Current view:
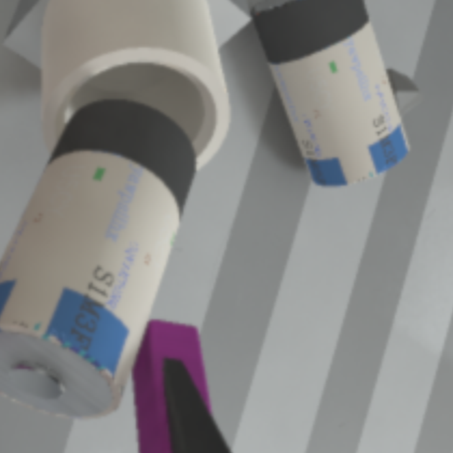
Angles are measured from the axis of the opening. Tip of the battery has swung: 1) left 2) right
2
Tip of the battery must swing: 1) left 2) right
1
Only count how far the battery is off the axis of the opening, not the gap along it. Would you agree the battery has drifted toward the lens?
No
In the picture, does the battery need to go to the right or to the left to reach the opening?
It needs to go to the right.
